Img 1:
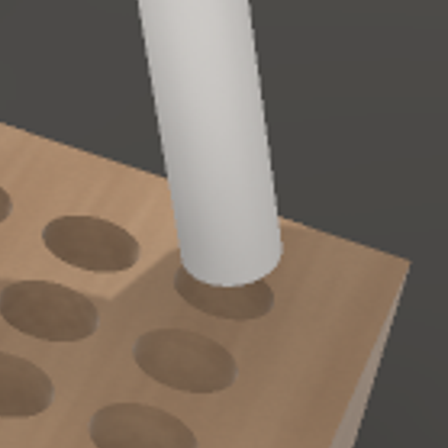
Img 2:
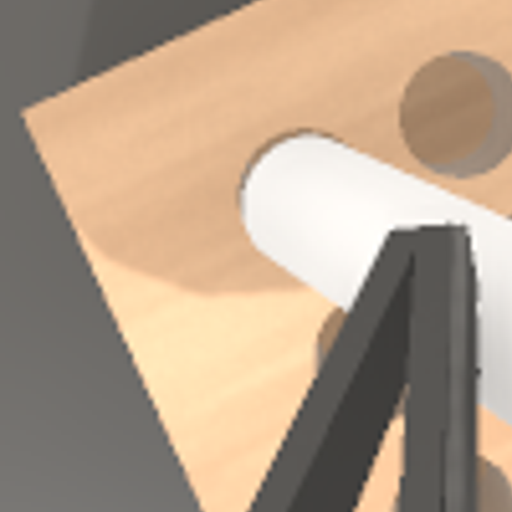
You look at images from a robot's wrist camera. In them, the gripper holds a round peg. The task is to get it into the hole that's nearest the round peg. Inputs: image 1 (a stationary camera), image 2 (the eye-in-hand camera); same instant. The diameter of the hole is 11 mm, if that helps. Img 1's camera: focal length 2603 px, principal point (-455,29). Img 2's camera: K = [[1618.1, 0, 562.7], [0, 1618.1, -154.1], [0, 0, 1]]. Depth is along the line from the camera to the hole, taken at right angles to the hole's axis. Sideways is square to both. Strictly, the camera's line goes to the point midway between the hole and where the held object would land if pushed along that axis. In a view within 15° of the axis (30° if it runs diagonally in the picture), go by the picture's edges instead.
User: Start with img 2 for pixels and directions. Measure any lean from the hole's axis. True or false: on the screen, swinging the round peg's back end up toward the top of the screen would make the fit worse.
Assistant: False

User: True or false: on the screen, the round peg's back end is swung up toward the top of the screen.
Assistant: False

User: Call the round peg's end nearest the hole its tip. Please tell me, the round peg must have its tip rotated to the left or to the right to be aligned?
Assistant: To the right.
